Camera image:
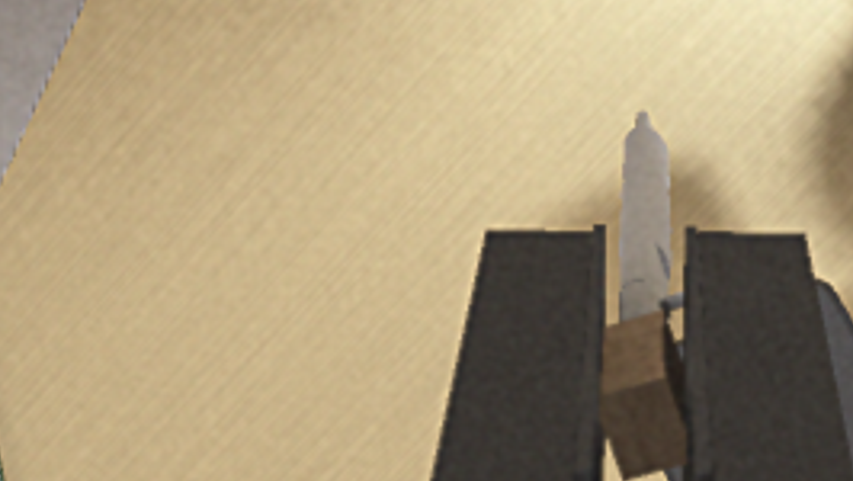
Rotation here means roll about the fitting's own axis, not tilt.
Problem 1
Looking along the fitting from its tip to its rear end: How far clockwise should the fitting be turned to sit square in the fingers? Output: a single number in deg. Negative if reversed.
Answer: -19

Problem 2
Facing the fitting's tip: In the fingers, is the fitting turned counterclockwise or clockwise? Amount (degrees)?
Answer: clockwise, 19 degrees

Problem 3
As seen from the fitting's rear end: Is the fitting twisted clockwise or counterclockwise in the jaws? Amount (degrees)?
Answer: counterclockwise, 19 degrees
